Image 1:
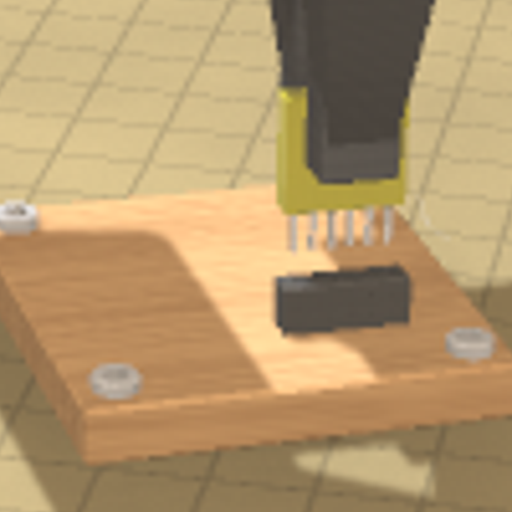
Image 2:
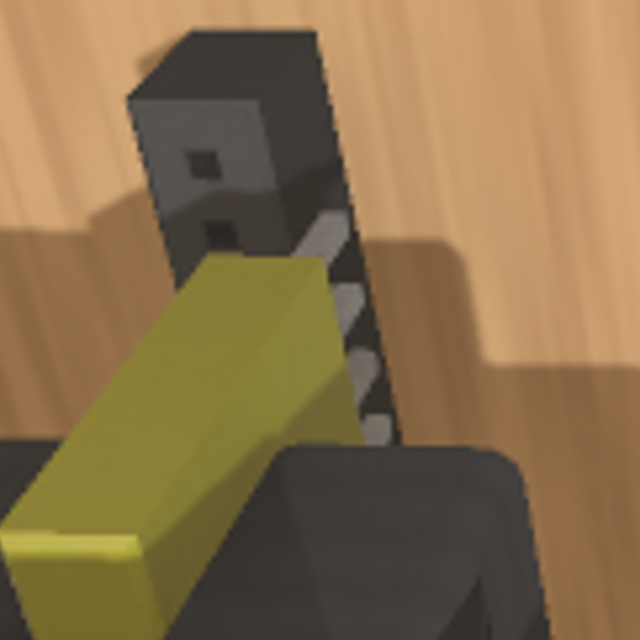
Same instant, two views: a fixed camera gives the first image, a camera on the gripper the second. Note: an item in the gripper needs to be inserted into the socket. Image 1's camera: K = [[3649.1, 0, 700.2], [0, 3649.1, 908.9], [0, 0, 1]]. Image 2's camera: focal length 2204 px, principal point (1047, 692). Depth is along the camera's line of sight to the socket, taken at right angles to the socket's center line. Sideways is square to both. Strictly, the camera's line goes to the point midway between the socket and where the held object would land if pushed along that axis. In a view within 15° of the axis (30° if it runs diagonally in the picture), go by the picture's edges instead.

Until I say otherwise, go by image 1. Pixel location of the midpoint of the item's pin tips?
(340, 246)
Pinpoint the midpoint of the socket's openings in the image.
(343, 275)
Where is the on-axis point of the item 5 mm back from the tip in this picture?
(341, 210)
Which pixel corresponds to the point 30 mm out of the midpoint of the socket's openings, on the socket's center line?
(349, 53)
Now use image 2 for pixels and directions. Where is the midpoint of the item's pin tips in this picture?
(373, 392)
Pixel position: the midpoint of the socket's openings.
(245, 337)
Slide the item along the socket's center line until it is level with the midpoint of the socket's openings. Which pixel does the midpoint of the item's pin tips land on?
(387, 366)
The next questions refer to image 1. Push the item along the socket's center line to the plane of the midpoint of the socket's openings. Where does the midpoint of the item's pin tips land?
(339, 259)
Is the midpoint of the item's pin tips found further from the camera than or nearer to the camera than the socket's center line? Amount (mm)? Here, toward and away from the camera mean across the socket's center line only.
further, 4.9 mm
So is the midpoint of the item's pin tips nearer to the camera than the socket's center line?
no
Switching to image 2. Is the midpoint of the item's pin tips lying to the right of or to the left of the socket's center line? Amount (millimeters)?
right, 4.5 mm
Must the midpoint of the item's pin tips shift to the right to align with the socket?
no
